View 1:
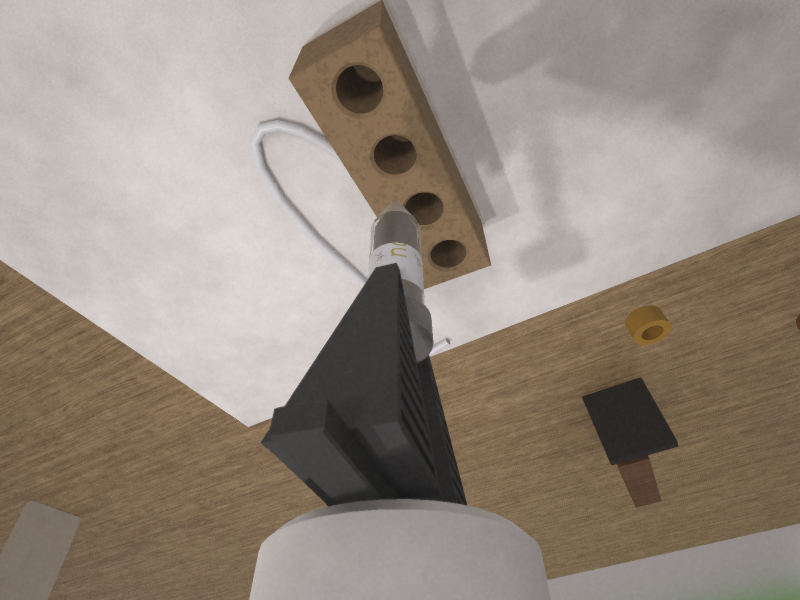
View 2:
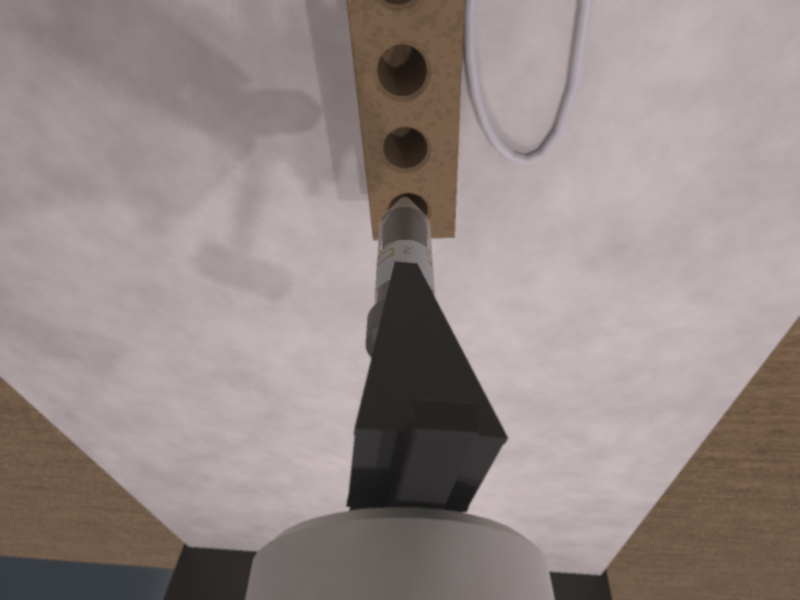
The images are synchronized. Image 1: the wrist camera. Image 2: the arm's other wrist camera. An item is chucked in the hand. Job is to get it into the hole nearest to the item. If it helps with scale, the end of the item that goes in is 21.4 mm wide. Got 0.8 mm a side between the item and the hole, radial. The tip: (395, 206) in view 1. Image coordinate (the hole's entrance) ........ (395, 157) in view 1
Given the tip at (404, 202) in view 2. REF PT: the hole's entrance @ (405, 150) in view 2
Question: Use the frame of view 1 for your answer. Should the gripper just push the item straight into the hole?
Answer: Yes. It's lined up and straight, so push it straight in.
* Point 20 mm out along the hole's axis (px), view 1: (395, 176)
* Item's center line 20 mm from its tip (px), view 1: (395, 232)
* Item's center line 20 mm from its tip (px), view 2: (404, 229)
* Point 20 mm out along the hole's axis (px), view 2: (405, 170)
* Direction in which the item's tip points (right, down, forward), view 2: [0.00, -0.71, 0.71]
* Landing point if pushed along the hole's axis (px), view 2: (404, 150)
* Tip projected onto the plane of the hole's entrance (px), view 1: (395, 156)
